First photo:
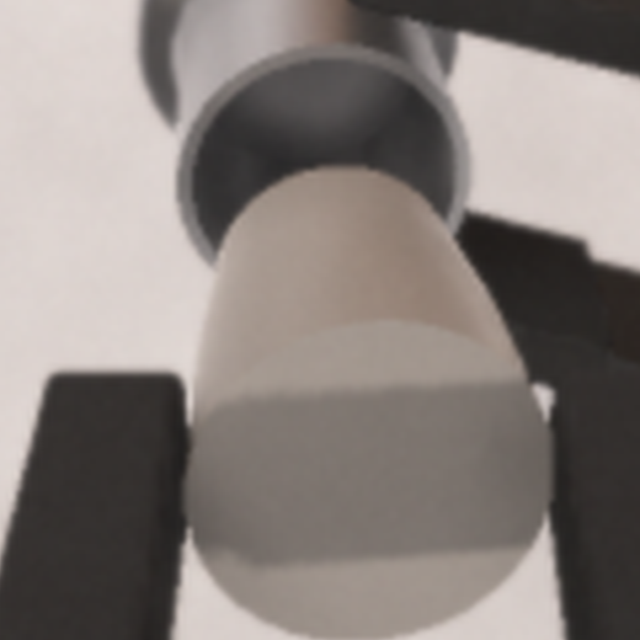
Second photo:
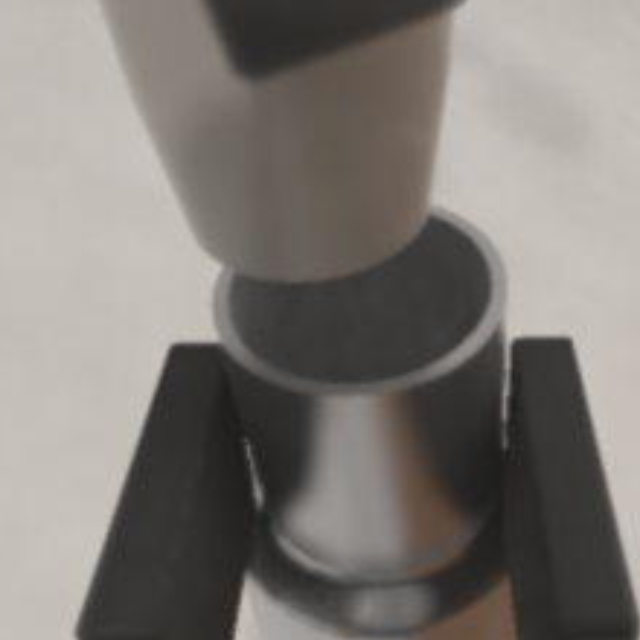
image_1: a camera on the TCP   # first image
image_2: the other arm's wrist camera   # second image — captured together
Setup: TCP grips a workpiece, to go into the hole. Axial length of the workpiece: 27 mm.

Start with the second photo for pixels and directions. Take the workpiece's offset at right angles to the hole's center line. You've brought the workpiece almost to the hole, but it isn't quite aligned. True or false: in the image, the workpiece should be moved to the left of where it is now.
False
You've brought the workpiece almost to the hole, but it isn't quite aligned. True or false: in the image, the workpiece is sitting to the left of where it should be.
True
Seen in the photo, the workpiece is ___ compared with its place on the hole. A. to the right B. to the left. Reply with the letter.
B
